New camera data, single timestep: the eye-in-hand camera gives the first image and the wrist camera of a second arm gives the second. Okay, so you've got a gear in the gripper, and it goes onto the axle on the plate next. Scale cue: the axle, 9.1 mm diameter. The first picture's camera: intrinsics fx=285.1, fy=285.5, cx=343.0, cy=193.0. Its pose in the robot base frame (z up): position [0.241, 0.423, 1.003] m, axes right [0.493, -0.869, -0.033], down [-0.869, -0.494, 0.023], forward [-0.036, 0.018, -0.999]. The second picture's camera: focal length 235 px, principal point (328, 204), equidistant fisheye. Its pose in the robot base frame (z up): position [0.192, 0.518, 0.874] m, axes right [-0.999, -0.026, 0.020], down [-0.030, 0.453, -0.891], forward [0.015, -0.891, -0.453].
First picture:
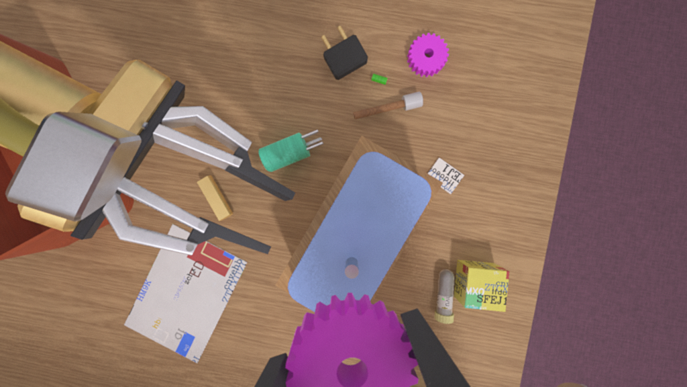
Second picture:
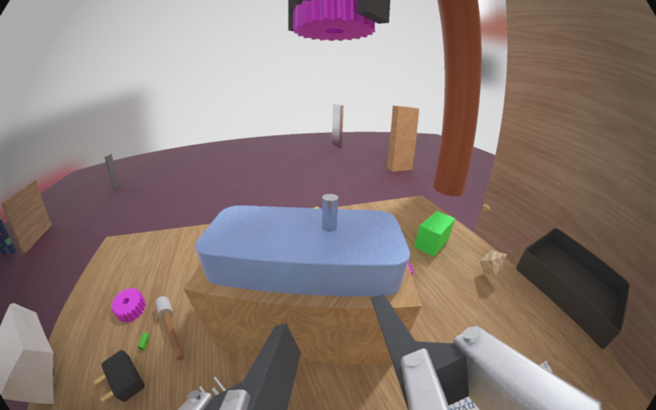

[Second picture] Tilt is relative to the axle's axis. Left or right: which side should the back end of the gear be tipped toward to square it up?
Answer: Right
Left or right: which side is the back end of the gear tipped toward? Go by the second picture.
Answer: Left
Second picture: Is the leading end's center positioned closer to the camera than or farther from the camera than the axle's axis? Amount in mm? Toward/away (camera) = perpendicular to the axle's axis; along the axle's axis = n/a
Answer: 0.0 mm
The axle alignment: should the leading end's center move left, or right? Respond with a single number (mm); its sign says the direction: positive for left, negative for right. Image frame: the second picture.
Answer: 0.1
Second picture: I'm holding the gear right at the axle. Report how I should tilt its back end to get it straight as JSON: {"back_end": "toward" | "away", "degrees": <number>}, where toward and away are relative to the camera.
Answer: {"back_end": "toward", "degrees": 3}
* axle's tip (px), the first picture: (351, 271)
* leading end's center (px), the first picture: (350, 351)
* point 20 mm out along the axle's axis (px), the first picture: (351, 281)
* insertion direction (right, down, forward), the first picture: [0.03, -0.02, 1.00]
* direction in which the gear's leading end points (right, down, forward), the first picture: [-0.02, -0.02, 1.00]
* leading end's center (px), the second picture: (334, 31)
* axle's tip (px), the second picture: (330, 197)
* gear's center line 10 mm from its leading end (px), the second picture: (334, 13)
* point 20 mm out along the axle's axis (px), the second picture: (331, 163)
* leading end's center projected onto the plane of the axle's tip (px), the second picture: (330, 197)
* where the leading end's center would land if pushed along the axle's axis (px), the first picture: (351, 271)
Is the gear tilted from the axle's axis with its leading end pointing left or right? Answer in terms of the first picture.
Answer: left
